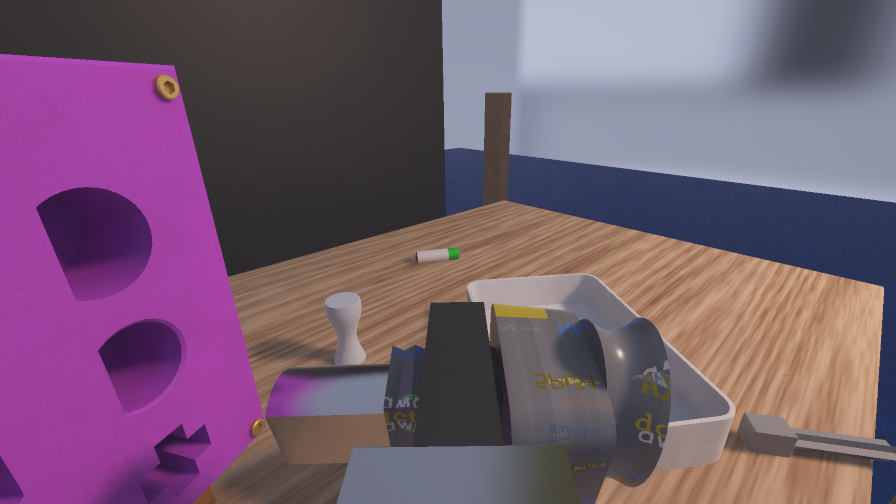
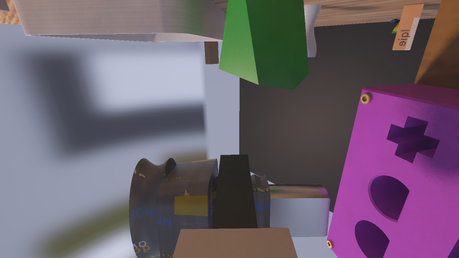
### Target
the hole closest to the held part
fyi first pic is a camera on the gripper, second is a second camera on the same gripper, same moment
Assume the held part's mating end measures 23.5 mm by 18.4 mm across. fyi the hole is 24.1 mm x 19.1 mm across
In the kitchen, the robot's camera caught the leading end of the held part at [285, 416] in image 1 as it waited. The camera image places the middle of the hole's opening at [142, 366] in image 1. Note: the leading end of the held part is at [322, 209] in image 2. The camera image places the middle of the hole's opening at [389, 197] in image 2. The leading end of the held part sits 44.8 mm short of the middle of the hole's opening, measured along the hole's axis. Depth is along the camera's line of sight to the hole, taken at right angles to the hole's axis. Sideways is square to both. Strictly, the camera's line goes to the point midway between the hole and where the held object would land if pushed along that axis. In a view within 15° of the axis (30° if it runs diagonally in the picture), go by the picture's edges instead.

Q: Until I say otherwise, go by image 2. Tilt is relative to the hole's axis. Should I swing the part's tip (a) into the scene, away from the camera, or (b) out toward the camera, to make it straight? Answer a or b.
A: a
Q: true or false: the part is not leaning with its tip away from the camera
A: true
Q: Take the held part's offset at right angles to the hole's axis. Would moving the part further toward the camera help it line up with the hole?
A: No
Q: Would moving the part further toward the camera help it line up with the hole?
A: No
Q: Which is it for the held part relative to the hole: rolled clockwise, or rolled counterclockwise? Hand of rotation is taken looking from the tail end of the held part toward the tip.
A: Counterclockwise
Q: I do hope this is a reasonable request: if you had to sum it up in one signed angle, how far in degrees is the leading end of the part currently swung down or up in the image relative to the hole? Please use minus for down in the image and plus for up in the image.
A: -13°
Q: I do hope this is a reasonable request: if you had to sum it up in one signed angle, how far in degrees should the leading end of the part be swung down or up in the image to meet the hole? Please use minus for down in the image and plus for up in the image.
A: +13°
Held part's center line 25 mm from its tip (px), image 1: [388, 413]
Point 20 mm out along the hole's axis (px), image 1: [201, 379]
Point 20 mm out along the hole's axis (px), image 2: [360, 205]
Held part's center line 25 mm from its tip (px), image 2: [270, 209]
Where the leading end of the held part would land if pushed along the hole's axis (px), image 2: [393, 190]
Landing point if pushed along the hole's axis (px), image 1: [145, 383]
